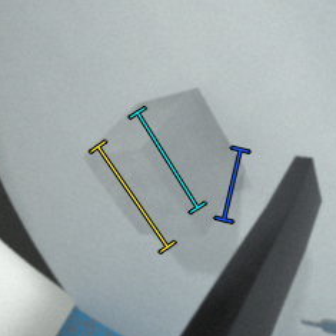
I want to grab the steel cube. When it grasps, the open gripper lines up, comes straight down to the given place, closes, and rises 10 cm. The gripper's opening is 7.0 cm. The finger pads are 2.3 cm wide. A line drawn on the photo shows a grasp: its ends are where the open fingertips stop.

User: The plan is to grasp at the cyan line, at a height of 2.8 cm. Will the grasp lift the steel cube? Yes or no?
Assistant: Yes
